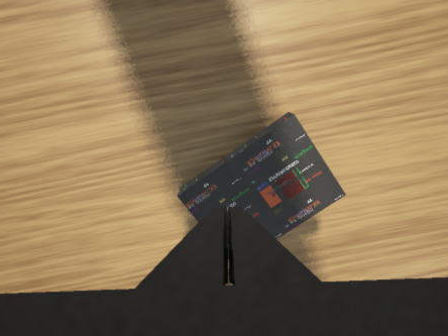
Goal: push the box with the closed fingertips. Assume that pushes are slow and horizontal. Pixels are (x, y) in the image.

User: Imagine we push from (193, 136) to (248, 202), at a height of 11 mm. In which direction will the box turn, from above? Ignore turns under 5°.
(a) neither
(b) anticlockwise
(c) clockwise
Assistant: b
